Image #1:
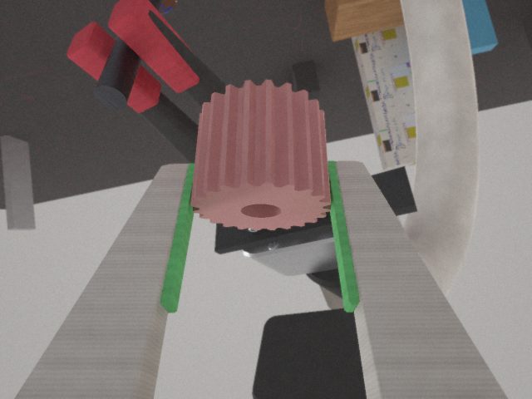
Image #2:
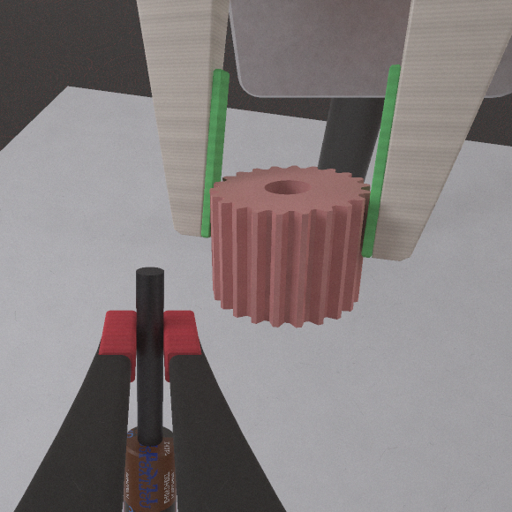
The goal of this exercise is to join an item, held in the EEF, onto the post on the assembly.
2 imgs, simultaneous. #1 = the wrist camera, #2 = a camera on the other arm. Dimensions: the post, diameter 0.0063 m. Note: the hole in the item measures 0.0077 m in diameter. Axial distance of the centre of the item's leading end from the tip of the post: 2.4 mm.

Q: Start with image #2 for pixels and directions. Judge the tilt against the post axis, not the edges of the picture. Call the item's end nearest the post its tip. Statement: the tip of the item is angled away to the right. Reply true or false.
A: true
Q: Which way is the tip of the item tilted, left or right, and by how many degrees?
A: Right, 4 degrees
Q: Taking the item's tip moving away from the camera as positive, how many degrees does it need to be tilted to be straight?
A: -9°
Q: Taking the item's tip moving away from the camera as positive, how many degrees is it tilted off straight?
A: 9°
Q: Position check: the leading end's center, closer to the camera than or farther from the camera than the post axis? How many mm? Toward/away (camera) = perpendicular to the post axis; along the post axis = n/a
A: Closer, 16.0 mm
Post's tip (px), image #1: x=110, y=98
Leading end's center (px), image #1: x=262, y=123
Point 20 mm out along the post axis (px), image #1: x=79, y=178
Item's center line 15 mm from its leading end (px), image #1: x=261, y=188
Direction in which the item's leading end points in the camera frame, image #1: [0.00, -0.93, 0.37]
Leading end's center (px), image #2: x=283, y=290
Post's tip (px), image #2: x=150, y=271
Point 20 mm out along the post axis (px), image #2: x=150, y=179
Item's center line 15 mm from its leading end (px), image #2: x=286, y=213
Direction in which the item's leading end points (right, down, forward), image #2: [0.08, 0.88, 0.47]
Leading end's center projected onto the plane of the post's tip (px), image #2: x=282, y=301
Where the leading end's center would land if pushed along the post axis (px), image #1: x=262, y=116
